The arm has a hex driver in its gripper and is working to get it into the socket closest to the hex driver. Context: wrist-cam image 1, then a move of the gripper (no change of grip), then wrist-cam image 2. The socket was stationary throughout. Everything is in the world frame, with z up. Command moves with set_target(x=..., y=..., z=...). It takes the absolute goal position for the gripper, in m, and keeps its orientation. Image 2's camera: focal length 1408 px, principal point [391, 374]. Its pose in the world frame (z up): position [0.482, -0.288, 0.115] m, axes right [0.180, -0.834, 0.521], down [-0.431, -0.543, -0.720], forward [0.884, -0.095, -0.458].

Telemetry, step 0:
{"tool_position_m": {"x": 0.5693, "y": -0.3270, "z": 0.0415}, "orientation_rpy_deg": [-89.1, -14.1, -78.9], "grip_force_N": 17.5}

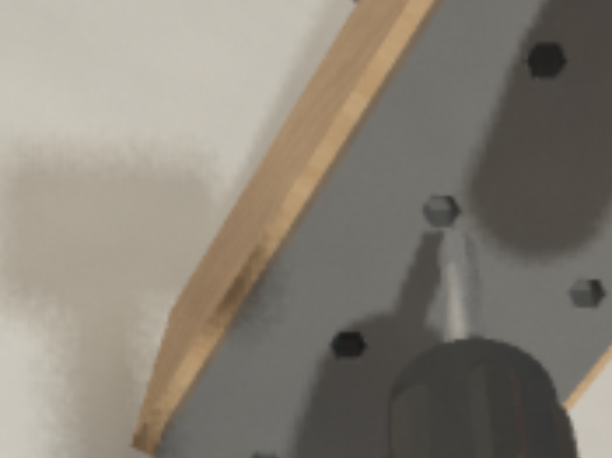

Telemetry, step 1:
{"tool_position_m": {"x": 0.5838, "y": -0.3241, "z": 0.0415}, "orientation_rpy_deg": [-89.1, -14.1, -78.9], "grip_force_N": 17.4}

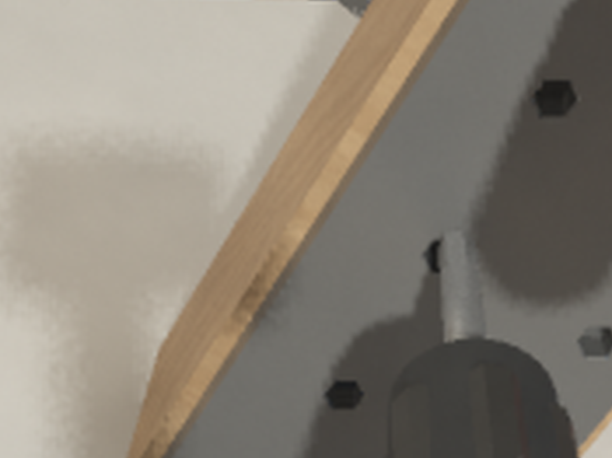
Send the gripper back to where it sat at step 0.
set_target(x=0.5693, y=-0.3270, z=0.0415)
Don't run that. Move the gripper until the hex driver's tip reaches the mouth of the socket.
set_target(x=0.5849, y=-0.3237, z=0.0383)
